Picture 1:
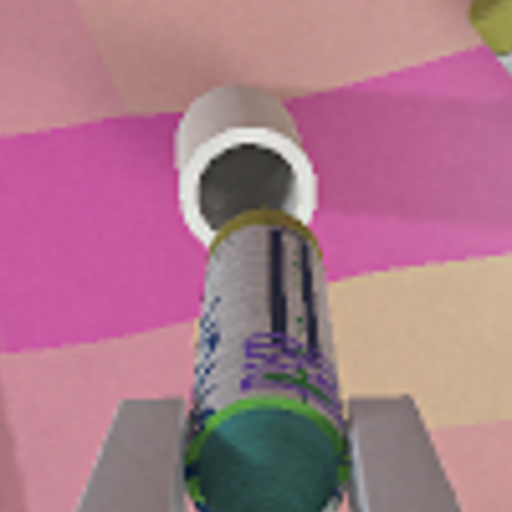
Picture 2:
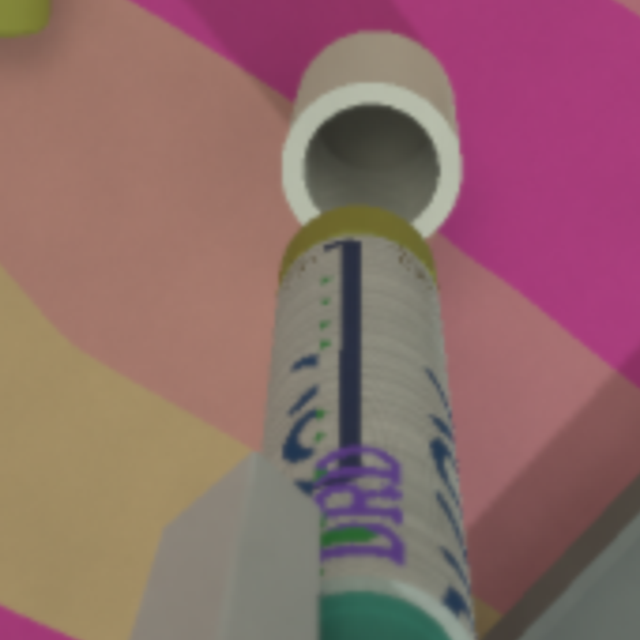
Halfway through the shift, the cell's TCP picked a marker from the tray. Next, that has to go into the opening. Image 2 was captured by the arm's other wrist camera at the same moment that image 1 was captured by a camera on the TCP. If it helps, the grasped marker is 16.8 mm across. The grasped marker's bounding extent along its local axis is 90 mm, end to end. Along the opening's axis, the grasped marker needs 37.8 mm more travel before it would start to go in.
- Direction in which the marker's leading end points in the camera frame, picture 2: [0.00, -0.30, 0.95]
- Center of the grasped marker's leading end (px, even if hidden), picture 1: (265, 262)
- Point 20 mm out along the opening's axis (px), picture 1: (256, 231)
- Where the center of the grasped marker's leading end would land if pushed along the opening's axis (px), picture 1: (247, 188)
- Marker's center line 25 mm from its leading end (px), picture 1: (265, 321)
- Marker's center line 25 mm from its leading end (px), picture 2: (358, 382)

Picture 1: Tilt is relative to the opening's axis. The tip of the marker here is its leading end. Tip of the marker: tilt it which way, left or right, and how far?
3.7° to the left

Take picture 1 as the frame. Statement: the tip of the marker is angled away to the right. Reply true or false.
true

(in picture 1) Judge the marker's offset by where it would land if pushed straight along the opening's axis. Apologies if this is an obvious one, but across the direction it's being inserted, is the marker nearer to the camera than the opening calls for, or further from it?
nearer
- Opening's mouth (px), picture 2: (371, 170)
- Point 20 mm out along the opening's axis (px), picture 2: (368, 217)
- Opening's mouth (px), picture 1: (248, 194)
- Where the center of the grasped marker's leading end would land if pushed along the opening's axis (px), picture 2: (365, 176)

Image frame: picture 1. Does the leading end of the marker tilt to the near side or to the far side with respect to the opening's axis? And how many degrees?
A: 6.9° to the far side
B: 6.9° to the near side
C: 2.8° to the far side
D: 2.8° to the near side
C

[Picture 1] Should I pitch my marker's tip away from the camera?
No.
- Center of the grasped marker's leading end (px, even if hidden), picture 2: (357, 274)

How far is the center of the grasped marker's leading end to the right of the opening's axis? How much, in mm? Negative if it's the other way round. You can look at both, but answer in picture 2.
-1
